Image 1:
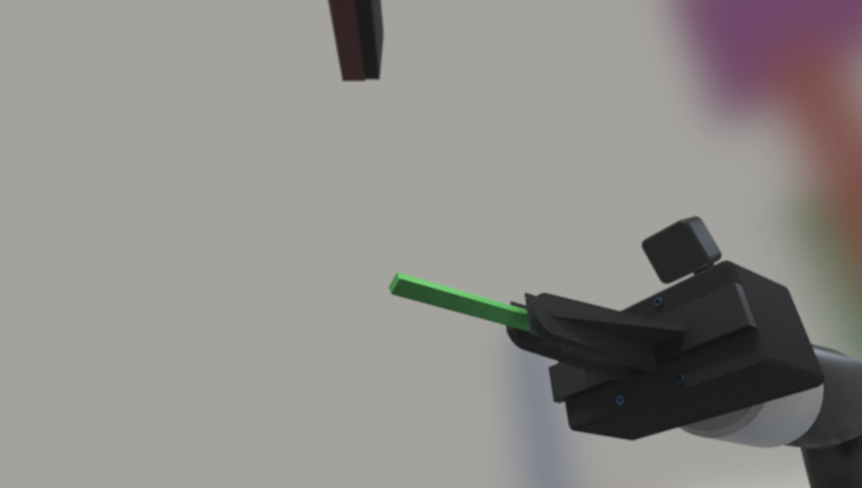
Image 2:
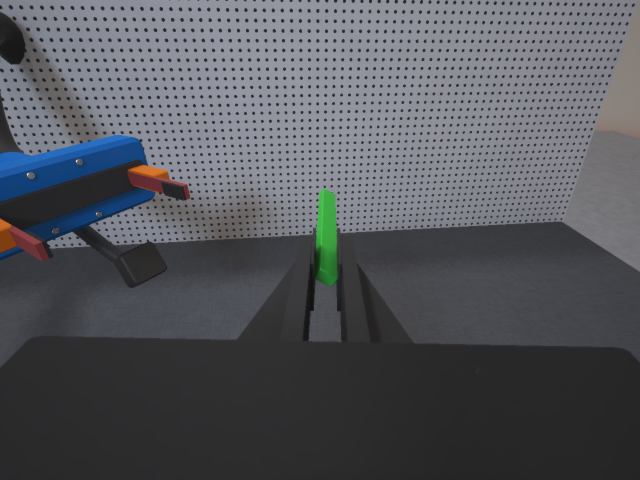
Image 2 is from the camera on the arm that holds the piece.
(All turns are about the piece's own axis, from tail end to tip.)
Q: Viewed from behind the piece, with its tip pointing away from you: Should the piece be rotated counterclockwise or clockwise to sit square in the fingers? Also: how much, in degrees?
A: Counterclockwise, 29.9°

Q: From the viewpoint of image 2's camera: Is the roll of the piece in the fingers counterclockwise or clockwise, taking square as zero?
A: Clockwise

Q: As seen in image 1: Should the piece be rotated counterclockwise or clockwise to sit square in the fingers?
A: Clockwise
